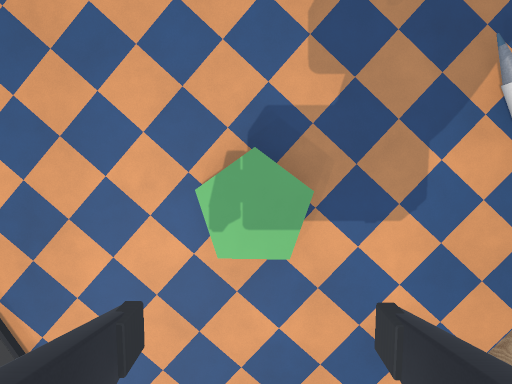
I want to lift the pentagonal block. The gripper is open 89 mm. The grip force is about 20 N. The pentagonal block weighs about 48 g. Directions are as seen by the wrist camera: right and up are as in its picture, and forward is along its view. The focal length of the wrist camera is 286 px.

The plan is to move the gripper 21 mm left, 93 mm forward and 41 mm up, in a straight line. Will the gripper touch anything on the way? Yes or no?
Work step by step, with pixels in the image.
Path of the gripper's tip: (259, 325) to (228, 207)
Height above the table: 98 mm to 2 mm
After 92 mm, a finger hits the pentagonal block at (297, 201).
Answer: Yes

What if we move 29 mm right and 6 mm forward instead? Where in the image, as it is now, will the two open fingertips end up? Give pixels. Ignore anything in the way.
(219, 317) and (438, 319)

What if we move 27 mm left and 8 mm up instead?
(75, 304) and (305, 306)
